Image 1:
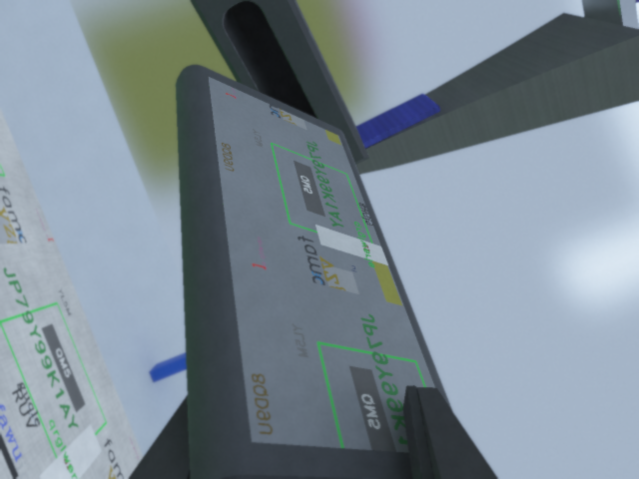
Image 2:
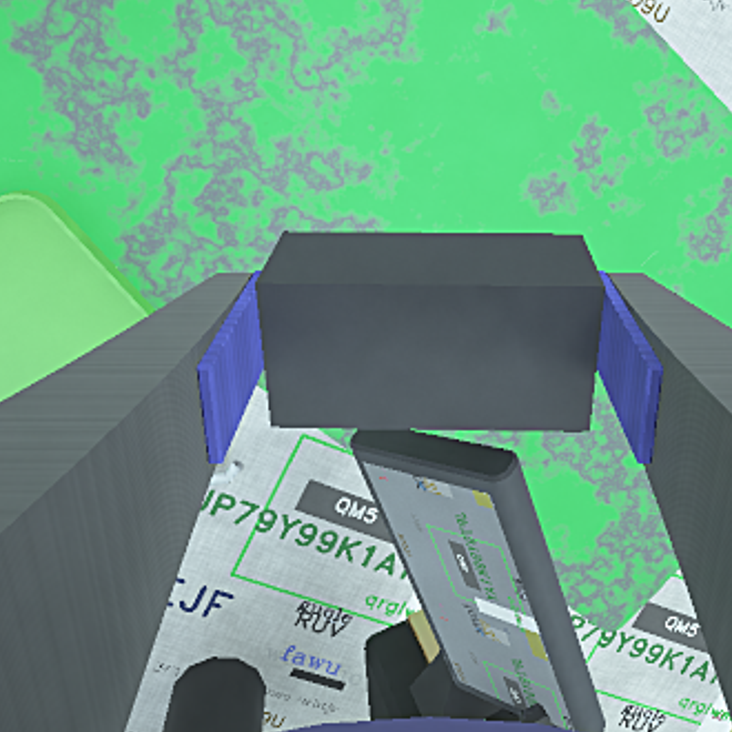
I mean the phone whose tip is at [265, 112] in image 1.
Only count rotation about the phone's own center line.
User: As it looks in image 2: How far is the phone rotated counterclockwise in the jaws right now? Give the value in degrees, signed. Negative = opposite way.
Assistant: 33
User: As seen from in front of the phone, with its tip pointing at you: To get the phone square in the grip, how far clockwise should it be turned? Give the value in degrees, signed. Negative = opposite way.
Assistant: 33
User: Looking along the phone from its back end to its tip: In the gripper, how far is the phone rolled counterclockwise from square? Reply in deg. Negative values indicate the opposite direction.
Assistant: -33
